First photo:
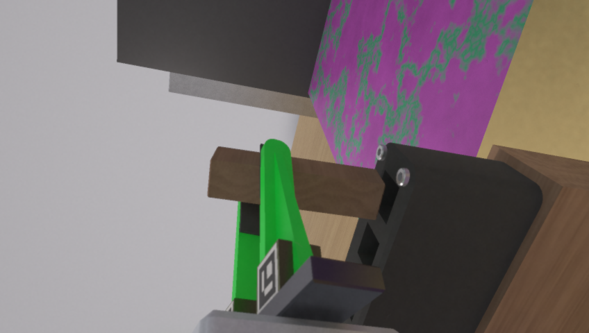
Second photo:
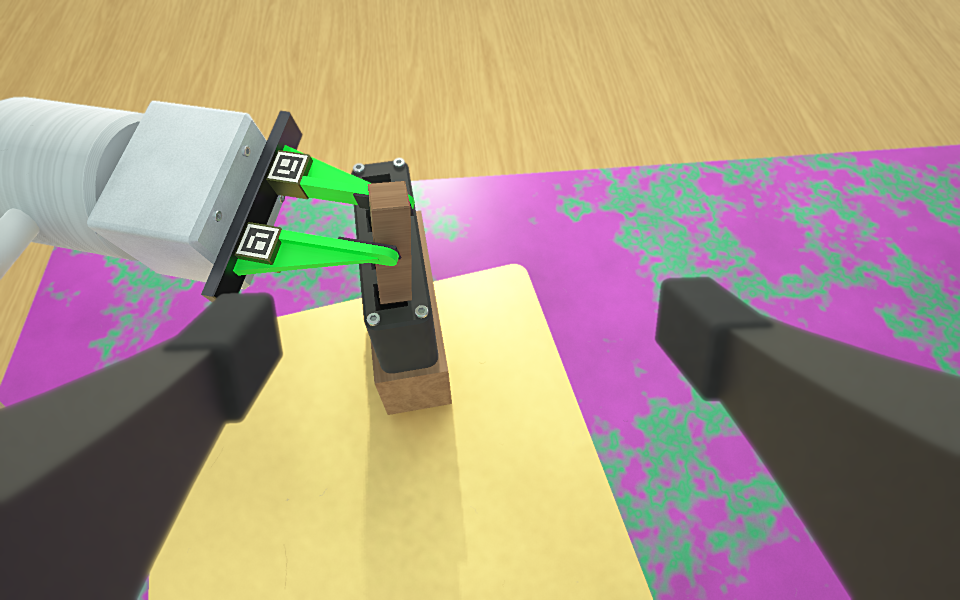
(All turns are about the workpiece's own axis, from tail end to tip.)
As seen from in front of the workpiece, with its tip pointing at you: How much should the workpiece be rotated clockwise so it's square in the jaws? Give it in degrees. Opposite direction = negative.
-24

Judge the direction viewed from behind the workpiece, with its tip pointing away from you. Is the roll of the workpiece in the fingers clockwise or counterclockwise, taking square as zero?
Counterclockwise

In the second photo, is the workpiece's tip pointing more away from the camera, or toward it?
Away
